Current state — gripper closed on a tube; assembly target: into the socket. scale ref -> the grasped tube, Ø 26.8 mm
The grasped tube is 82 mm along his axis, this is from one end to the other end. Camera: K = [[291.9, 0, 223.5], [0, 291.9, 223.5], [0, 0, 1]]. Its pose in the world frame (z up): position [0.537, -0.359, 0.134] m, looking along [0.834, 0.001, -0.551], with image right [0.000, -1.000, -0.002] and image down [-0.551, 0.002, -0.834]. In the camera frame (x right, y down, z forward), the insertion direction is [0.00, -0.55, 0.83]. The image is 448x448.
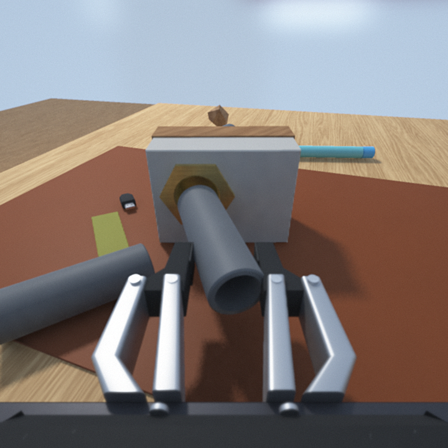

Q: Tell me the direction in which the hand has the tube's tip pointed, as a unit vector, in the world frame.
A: [0.96, 0.28, 0.00]

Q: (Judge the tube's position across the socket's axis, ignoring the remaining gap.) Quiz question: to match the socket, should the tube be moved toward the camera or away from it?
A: Toward it

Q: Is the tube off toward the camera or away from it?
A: away

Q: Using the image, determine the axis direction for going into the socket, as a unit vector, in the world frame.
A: [1.00, 0.00, 0.00]

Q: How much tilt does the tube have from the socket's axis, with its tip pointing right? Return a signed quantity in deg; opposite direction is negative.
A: -16

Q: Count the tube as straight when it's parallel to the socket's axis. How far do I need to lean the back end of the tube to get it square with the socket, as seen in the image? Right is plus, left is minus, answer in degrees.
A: -16°

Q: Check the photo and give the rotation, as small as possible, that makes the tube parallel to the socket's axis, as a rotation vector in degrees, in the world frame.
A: [0, 0, -16]

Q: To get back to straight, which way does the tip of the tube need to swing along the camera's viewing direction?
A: Toward the camera

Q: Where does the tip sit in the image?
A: (198, 203)

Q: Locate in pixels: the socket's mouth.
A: (197, 197)

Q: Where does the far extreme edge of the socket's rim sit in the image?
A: (194, 215)

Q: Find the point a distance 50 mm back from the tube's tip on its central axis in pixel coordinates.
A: (218, 249)

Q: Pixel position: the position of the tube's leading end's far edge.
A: (195, 221)

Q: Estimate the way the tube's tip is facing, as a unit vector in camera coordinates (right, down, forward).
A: [-0.28, -0.53, 0.80]

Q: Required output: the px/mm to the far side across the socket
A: 1.3

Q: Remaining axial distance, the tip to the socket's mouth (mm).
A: 5.8 mm

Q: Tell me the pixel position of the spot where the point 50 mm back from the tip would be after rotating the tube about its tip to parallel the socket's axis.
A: (190, 252)

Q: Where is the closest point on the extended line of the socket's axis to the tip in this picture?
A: (196, 201)

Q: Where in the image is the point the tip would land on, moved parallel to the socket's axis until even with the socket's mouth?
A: (198, 199)
